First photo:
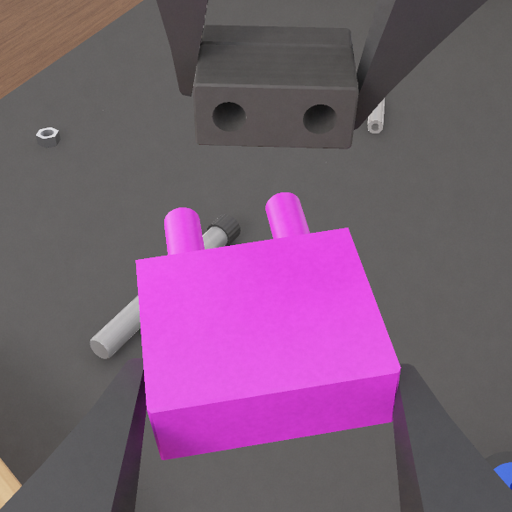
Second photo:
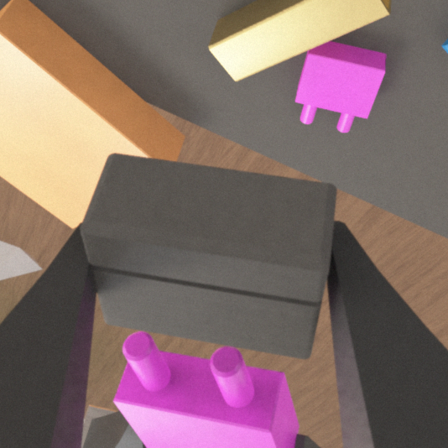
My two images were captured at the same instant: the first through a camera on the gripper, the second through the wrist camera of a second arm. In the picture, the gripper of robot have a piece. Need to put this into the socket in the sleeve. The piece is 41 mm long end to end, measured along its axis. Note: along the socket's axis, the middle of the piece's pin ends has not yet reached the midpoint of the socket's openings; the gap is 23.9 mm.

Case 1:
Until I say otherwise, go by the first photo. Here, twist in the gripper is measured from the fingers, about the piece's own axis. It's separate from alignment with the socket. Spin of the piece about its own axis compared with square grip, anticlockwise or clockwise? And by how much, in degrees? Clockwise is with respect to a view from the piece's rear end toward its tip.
anticlockwise, 3°
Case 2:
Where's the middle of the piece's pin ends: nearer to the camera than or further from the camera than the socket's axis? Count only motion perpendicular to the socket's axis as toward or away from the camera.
further
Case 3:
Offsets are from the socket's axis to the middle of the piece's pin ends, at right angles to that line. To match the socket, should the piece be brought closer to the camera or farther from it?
Closer
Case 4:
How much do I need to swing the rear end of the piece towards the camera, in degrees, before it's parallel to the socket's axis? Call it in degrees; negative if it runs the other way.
0
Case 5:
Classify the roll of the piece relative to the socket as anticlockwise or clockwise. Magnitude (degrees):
anticlockwise, 4°
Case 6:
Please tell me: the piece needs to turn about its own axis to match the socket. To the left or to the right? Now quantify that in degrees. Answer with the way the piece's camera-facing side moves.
right, 4°
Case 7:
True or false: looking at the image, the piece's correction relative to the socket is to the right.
True
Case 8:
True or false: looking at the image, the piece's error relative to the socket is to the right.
False
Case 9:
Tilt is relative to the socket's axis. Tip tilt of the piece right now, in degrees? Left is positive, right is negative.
+11°
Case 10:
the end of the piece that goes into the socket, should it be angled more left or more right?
right
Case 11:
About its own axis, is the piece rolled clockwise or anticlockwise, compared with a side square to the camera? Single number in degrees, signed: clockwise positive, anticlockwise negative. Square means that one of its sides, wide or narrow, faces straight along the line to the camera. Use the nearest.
5
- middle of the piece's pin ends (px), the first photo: (232, 211)
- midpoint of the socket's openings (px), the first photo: (274, 118)
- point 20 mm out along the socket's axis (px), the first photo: (273, 185)
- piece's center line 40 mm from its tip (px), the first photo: (276, 414)
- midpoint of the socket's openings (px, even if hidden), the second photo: (213, 302)
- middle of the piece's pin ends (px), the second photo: (180, 352)
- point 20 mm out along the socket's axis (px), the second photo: (214, 362)
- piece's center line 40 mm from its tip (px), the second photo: (223, 438)
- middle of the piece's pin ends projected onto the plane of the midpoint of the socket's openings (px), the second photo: (172, 280)
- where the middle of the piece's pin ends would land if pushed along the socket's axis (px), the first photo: (238, 129)
